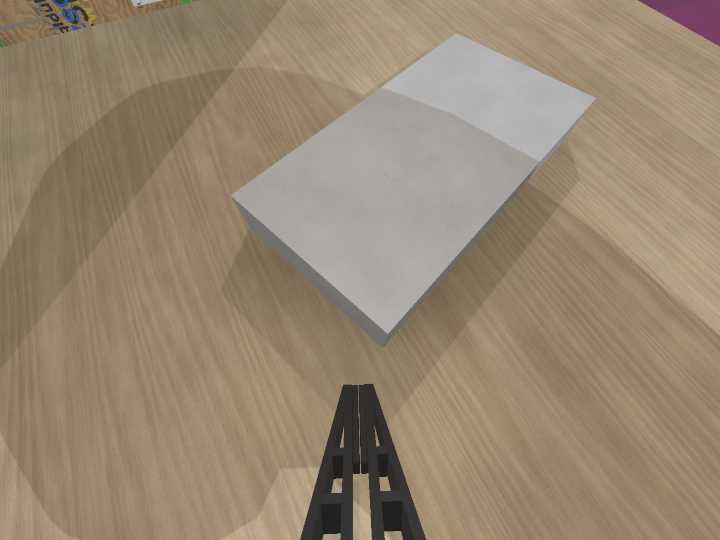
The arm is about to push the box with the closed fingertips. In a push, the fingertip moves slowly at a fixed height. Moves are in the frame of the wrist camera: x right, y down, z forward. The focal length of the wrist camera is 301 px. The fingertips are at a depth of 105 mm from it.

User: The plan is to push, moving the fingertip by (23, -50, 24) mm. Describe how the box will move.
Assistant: It slides along with almost no turn.

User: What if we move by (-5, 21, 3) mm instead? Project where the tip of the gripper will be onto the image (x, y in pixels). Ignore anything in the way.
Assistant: (344, 444)

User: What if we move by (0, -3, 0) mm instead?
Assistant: (358, 381)
